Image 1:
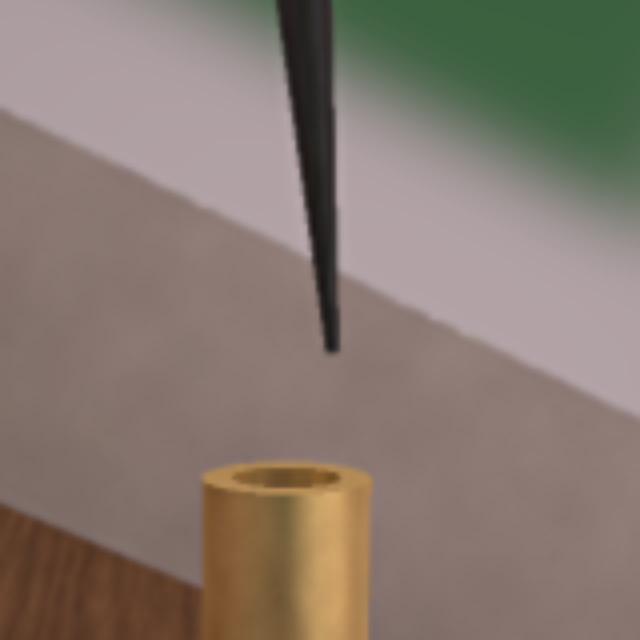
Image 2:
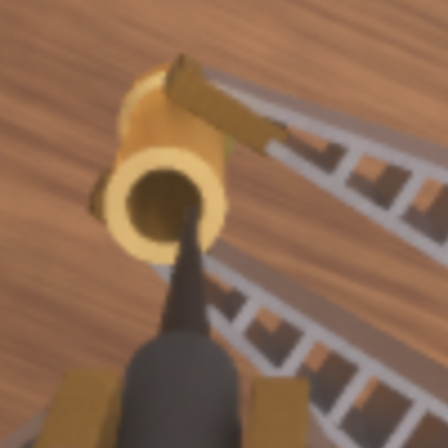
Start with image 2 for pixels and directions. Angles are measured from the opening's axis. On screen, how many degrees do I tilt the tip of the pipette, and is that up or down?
6°, down
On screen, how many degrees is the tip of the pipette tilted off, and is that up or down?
6°, up
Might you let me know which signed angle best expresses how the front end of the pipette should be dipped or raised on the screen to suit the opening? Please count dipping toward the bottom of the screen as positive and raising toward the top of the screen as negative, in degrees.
+6°
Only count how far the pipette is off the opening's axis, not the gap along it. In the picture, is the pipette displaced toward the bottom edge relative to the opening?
No
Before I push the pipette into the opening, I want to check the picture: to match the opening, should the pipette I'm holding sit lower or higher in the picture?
lower
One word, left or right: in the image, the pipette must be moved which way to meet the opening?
left
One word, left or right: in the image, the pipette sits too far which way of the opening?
right
